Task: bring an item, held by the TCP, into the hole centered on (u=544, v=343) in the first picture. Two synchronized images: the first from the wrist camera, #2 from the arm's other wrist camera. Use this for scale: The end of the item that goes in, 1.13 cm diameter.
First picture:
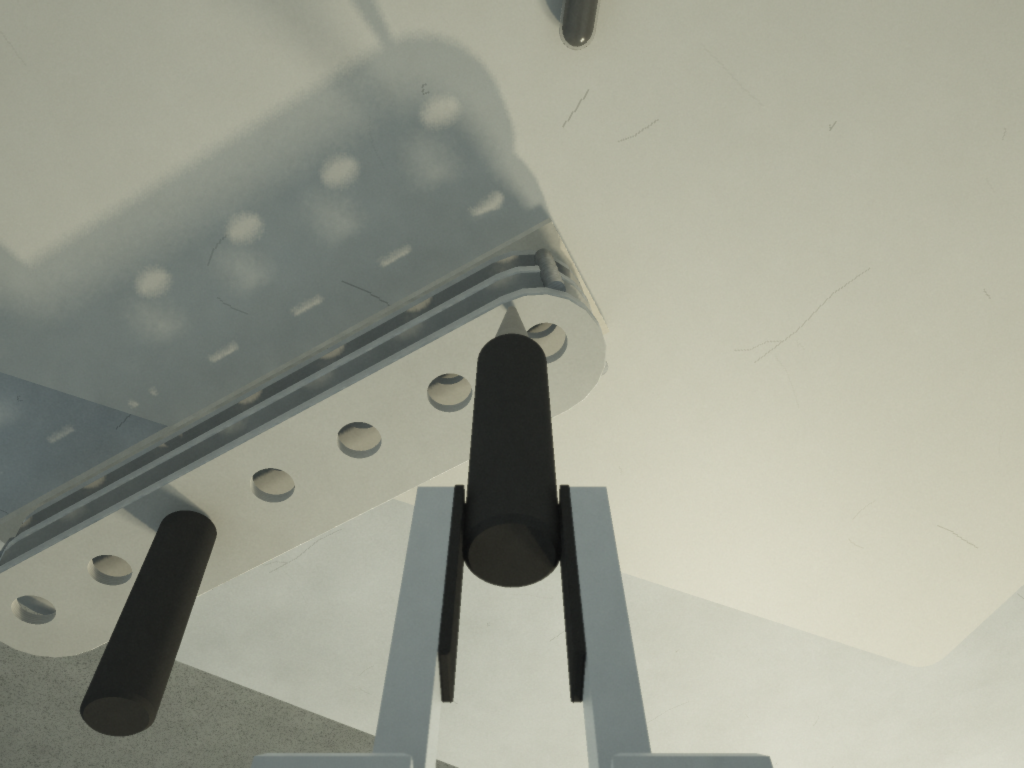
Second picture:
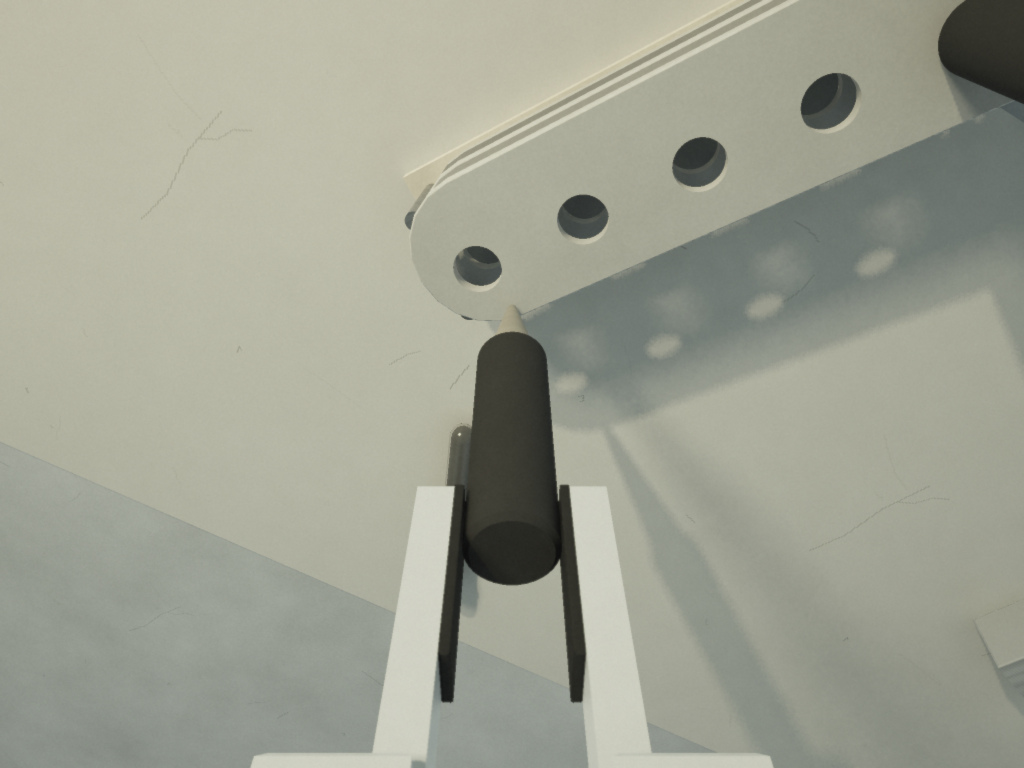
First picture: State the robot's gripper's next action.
Tilt the item's rear end 5.9° right, pivoting on its leading end. Move the item 5.6 mm right and 11.6 mm away from the camera. Then guide it straight in.
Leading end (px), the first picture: [511, 310]
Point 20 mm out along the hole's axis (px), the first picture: [557, 383]
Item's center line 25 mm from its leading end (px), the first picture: [511, 360]
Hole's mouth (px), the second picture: [477, 269]
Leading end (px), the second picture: [512, 308]
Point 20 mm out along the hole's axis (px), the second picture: [464, 305]
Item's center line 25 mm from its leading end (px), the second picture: [512, 358]
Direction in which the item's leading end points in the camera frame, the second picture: [0.00, -0.52, 0.86]
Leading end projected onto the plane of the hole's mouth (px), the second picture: [512, 308]
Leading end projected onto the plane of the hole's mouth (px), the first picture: [511, 309]
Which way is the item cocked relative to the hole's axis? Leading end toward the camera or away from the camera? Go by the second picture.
Away
